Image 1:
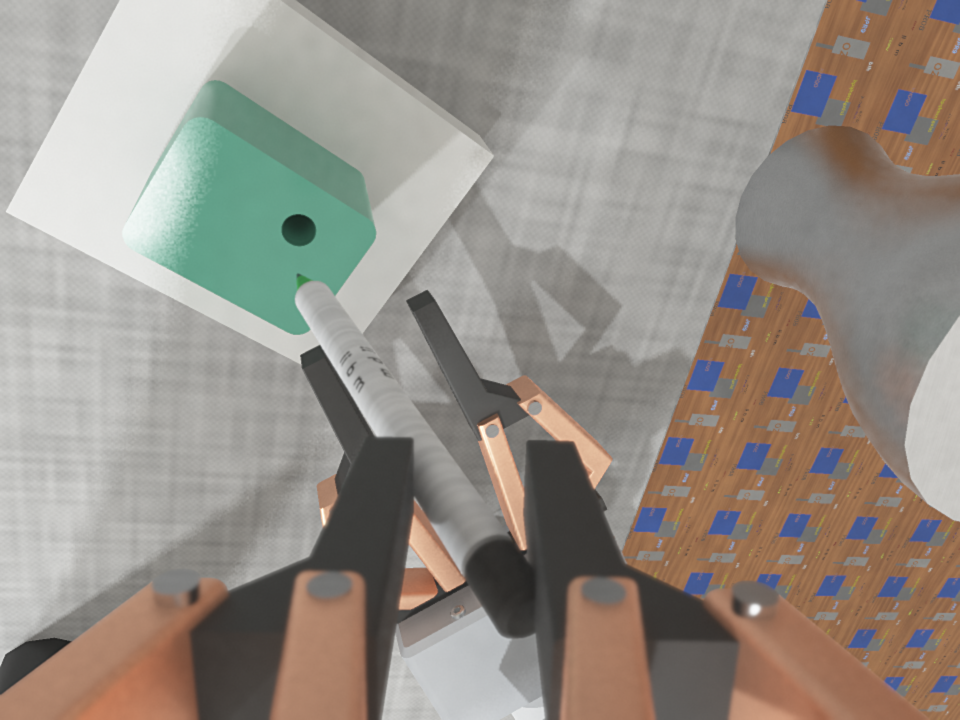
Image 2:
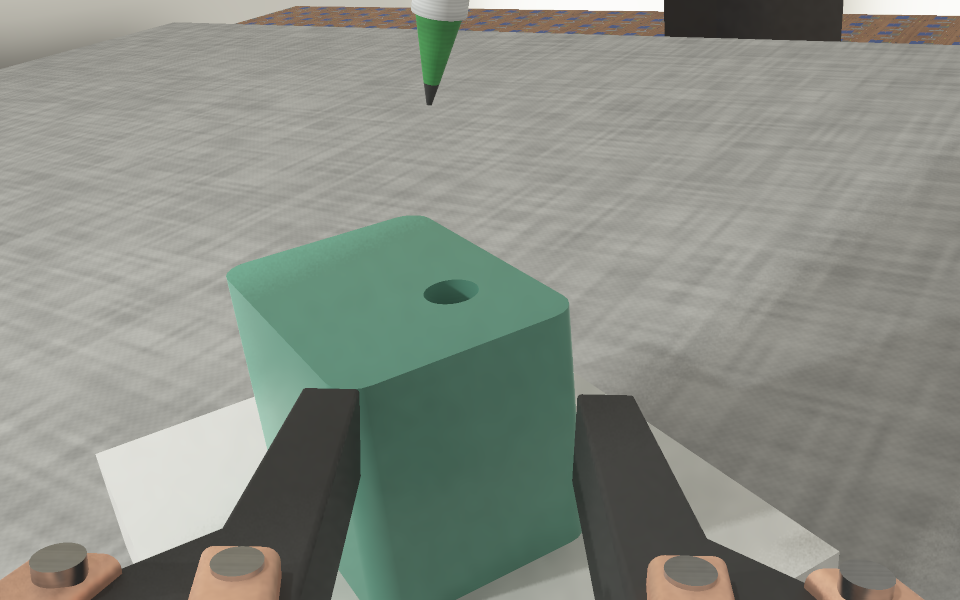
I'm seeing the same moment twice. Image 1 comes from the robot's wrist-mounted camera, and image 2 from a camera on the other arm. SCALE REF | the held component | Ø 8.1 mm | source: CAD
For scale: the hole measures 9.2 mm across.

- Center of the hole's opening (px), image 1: (298, 230)
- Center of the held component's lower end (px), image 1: (298, 274)
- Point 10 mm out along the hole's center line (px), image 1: (299, 244)
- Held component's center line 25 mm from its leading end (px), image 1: (327, 318)
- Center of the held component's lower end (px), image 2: (429, 104)
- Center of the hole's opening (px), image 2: (451, 291)
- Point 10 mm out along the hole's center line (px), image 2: (444, 235)
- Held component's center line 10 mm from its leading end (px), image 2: (436, 39)
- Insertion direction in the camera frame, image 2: [0.10, 0.89, 0.44]
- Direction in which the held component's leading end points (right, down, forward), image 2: [-0.13, 0.85, 0.51]
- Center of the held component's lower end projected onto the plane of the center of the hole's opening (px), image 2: (451, 289)
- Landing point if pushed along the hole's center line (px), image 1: (297, 227)
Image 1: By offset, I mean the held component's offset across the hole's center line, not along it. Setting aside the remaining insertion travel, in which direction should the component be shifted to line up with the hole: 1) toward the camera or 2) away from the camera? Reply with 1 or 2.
2
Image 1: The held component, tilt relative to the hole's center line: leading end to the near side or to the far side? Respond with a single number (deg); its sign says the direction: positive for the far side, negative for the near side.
2
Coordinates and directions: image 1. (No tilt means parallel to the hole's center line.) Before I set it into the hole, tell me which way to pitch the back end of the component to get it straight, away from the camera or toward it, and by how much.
Away from the camera by 2°
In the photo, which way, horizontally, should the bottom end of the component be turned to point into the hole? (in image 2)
Right
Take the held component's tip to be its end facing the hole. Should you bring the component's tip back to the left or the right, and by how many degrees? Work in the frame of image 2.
The right, 13°
